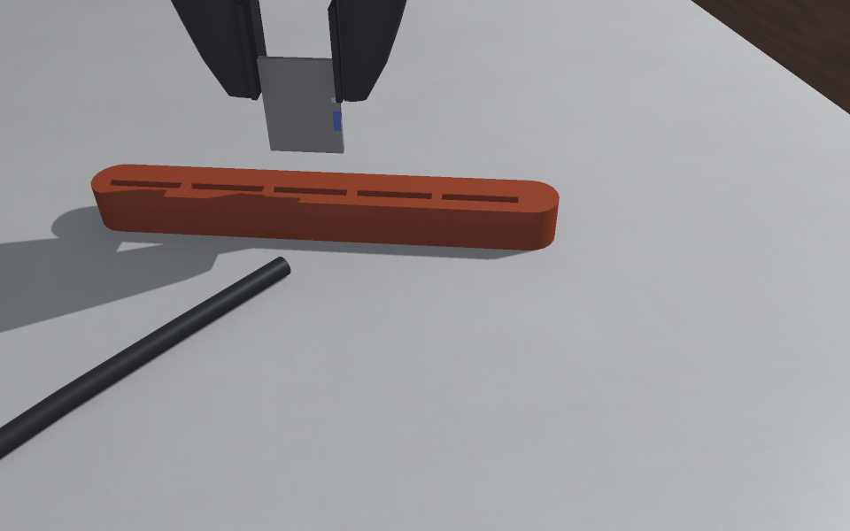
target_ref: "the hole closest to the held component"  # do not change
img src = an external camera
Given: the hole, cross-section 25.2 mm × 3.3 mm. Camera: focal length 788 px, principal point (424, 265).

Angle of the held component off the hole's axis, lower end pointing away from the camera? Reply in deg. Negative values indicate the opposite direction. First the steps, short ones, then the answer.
If it were straight, the held component would be seen about 59° from end-on
It's seen about 59° from end-on
Its back end leans 59 - 59 = 0°
Answer: 0
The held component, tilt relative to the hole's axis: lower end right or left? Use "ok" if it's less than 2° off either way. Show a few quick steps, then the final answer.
Lower end at (307, 150)
30 mm back along its center line: (297, 64)
If it were straight, that would be at (297, 64)
The difference has a component of 0.0 px left
At about 3.35 px/mm, that's 0.0 / 3.35 = 0.0 mm
Its back end leans asin(0.0 / 30) = 0° that way
Answer: ok
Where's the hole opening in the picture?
(309, 190)
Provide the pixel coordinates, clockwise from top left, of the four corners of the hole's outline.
(273, 186), (347, 189), (345, 195), (271, 191)
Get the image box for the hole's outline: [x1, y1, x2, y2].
[271, 186, 347, 195]
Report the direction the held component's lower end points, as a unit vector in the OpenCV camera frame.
[0.01, 0.77, 0.64]
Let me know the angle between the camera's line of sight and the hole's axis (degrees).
56°
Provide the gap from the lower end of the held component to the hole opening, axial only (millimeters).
15.5 mm
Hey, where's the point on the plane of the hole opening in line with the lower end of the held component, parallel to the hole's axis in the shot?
(312, 190)
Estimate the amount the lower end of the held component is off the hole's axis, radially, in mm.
1.0 mm
